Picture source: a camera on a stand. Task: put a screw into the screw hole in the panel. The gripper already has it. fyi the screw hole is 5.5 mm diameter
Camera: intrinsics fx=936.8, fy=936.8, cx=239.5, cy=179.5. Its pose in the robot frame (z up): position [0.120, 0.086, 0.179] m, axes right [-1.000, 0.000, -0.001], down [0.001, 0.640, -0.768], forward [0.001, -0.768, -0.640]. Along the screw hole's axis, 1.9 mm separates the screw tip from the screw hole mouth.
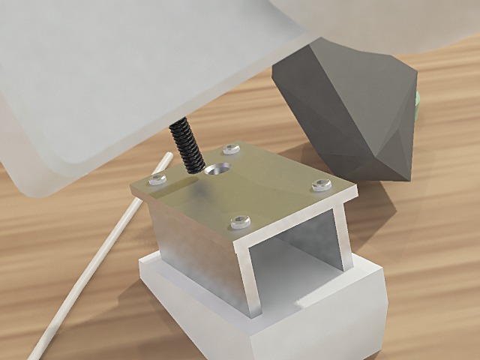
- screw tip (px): (196, 169)
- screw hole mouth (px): (218, 168)
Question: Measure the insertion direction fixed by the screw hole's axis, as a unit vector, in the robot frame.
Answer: [-0.19, 0.29, -0.94]
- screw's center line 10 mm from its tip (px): (182, 134)
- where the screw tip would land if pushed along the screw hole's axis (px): (198, 176)
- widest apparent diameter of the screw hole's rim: 22 px
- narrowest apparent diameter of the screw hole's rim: 8 px
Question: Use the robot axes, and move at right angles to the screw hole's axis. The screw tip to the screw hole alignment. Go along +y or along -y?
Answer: -y
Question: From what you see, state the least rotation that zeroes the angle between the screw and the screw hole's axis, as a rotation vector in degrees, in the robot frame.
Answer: [4, -7, -3]
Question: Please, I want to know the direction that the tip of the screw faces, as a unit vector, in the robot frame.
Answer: [-0.33, 0.21, -0.92]
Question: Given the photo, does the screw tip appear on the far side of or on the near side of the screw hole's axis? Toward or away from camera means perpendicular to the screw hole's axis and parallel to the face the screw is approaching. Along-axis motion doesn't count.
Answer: near side
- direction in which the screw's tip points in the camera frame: [0.33, 0.84, 0.43]
